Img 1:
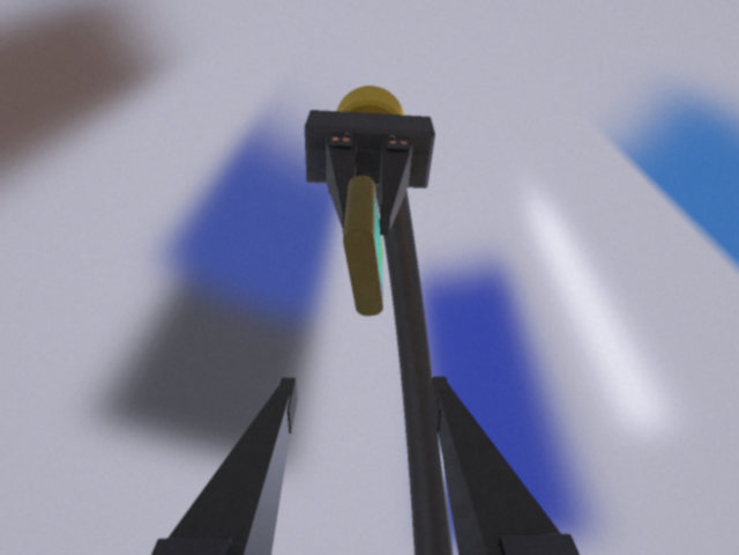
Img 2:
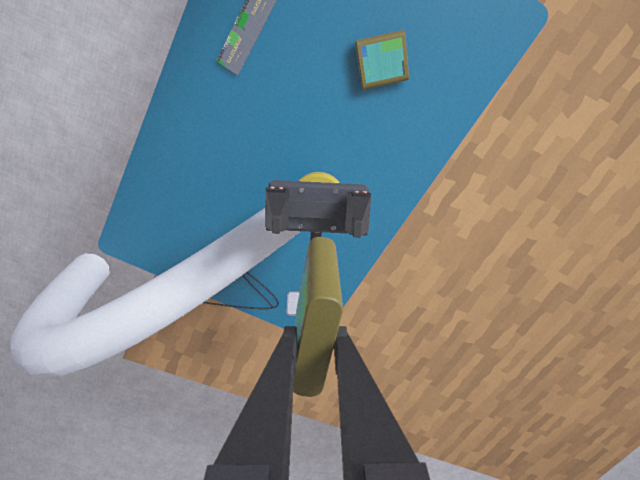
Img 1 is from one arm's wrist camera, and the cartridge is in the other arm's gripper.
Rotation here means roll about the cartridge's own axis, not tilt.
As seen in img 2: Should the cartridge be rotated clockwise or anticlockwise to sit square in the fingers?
anticlockwise
